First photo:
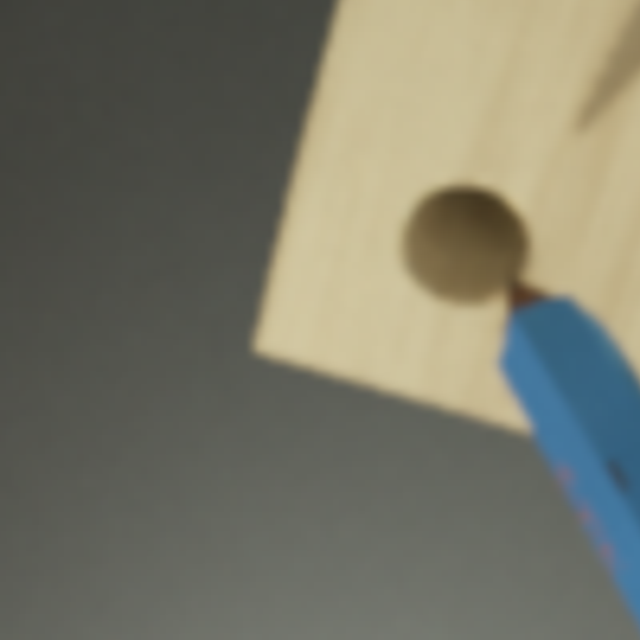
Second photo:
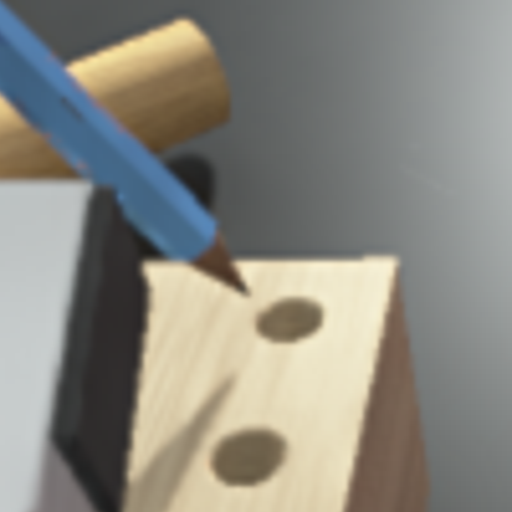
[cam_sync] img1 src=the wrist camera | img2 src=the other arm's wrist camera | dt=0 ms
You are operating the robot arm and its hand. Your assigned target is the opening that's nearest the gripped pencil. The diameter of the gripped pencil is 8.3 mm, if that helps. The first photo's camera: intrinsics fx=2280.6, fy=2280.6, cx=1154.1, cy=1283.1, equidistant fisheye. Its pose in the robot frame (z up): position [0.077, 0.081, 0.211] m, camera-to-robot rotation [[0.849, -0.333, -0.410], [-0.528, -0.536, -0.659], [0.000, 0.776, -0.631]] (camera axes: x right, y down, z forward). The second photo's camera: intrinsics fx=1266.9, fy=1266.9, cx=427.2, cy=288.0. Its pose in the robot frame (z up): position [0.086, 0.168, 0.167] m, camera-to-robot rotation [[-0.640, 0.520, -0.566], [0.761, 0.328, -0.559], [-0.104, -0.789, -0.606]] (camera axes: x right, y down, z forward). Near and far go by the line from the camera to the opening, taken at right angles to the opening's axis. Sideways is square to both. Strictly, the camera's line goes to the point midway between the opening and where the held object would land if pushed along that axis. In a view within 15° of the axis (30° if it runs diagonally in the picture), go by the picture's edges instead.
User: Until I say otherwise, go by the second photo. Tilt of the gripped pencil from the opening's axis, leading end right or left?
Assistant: Right
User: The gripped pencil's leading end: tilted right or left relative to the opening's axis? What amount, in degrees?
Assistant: Right, 25 degrees
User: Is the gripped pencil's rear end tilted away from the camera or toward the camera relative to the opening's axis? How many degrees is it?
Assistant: Toward, 4 degrees
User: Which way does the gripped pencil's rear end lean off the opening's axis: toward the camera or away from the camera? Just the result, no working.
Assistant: Toward
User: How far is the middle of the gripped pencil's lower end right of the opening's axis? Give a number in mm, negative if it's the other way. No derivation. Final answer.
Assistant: -5
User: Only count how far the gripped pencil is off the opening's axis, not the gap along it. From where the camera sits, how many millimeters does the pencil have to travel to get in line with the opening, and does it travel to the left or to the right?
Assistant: 5 mm, to the right
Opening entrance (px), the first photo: x=465, y=243
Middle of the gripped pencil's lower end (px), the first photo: x=512, y=283
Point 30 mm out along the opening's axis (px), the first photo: x=357, y=436
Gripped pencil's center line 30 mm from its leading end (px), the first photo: x=612, y=443
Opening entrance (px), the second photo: x=289, y=319
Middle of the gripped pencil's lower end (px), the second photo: x=248, y=294
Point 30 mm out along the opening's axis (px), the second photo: x=251, y=147
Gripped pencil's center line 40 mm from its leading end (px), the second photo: x=61, y=110
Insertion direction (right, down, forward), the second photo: [0.10, 0.79, 0.61]
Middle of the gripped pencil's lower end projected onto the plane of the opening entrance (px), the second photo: x=255, y=324
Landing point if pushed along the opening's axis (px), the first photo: x=529, y=251
